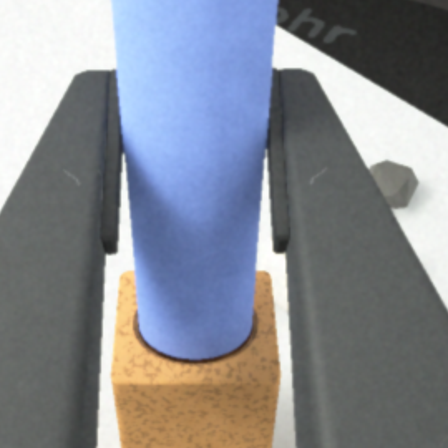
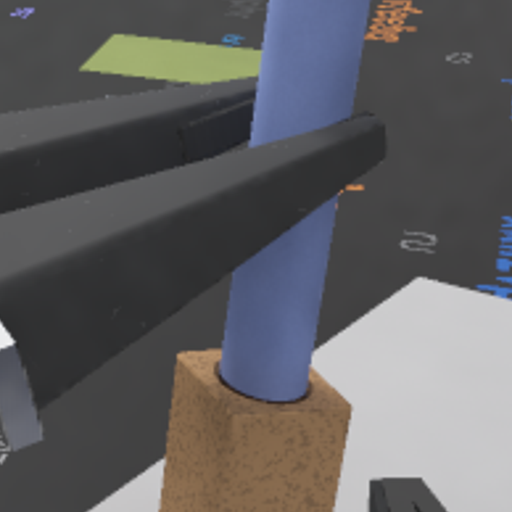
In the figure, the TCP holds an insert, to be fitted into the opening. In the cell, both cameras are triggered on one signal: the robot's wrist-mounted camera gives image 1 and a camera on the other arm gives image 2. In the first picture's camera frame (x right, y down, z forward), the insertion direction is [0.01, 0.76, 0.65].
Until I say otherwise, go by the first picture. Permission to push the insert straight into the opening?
Yes. It's lined up and straight, so guide it straight in.
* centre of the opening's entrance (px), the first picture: (195, 322)
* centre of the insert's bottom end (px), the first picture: (195, 321)
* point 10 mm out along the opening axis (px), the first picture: (195, 290)
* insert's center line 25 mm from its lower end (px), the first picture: (195, 236)
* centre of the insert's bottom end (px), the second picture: (263, 377)
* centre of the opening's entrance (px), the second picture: (262, 378)
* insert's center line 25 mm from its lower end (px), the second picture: (280, 256)
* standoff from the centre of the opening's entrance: 0 mm
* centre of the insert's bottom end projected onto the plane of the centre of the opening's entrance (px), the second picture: (262, 378)
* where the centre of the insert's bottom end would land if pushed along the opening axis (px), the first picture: (195, 322)
